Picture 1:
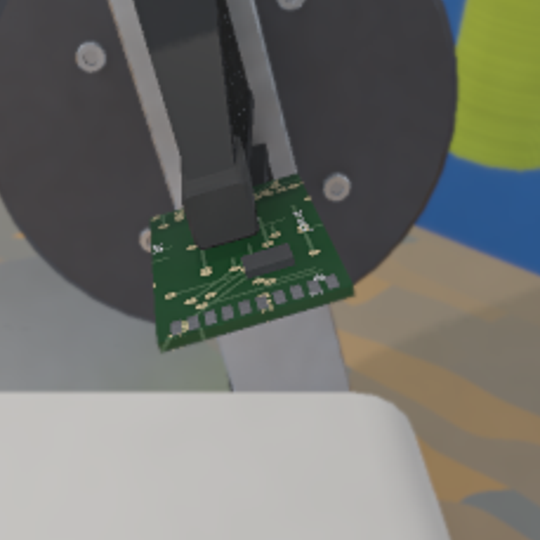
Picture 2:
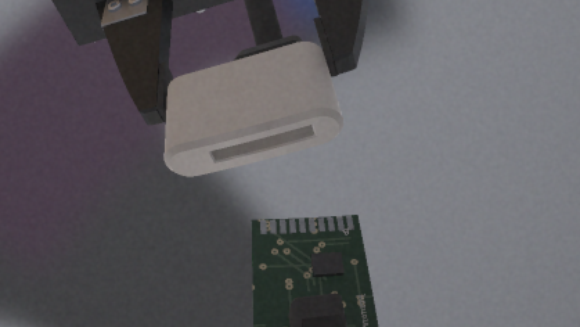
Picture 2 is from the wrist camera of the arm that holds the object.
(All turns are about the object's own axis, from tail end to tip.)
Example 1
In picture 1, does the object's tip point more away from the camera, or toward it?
Toward
